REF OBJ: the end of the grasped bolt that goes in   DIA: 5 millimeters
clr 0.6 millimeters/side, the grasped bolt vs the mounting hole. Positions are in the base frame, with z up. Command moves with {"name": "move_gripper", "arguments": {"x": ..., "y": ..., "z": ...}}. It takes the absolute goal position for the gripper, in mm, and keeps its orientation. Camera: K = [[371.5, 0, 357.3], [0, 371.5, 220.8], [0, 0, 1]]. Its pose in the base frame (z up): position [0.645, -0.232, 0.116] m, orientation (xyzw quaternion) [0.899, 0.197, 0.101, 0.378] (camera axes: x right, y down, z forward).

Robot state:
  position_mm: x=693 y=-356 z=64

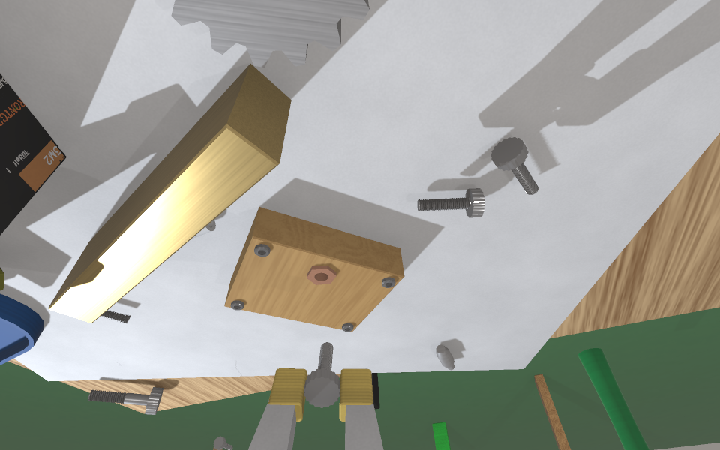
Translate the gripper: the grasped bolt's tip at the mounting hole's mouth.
{"name": "move_gripper", "arguments": {"x": 688, "y": -353, "z": 34}}
